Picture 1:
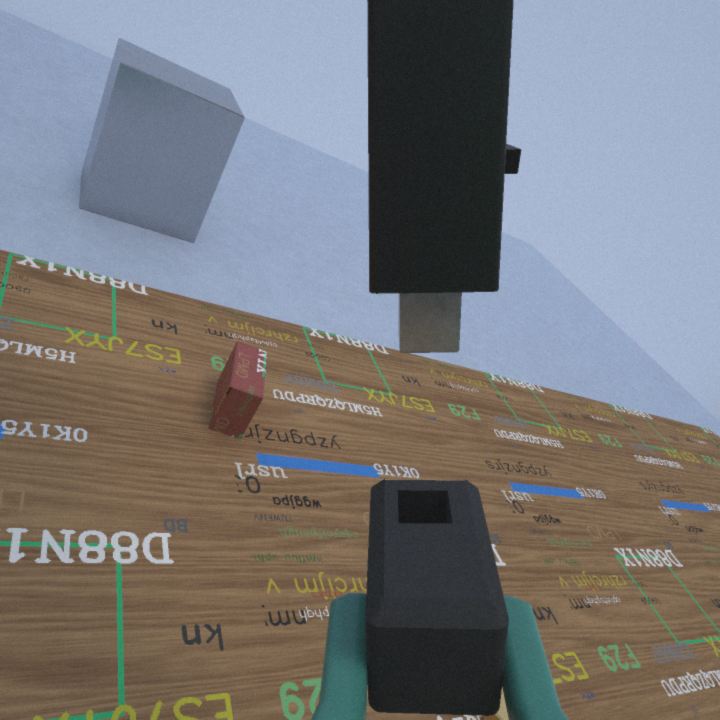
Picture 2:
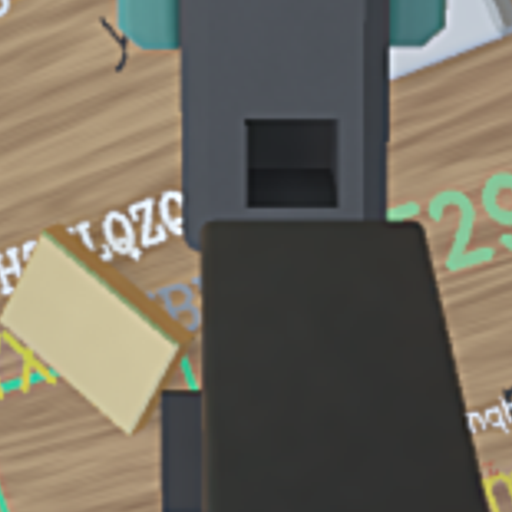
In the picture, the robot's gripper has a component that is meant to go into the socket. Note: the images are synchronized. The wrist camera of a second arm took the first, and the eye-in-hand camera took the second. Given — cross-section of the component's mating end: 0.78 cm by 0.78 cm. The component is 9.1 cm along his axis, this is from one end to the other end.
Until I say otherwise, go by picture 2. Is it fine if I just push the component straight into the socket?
Yes. It's lined up and straight, so guide it straight in.
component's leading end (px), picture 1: [427, 341]
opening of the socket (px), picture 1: [424, 506]
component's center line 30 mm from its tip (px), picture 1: [432, 104]
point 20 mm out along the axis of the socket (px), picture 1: [426, 393]
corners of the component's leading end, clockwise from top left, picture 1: [398, 331], [453, 331], [459, 353], [399, 353]
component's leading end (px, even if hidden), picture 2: [305, 291]
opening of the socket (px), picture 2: [292, 163]
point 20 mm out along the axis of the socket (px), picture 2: [301, 250]
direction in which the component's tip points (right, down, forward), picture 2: [0.04, -0.21, 0.98]
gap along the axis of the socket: 27.9 mm
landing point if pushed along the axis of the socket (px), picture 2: [292, 163]
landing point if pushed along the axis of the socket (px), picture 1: [424, 506]
